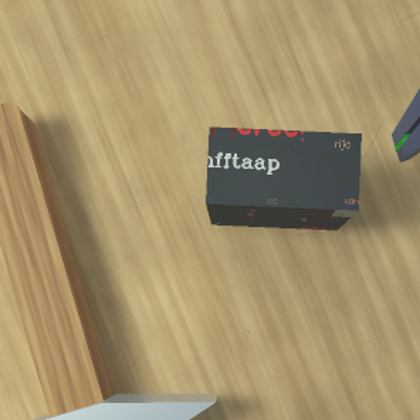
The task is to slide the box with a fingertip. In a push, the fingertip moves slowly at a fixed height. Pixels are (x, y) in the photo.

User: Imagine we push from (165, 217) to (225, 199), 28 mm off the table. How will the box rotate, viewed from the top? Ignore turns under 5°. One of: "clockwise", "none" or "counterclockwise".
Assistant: none

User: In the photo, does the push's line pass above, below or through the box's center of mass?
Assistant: Through it

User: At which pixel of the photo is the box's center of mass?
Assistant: (279, 183)

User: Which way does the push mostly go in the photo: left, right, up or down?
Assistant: right
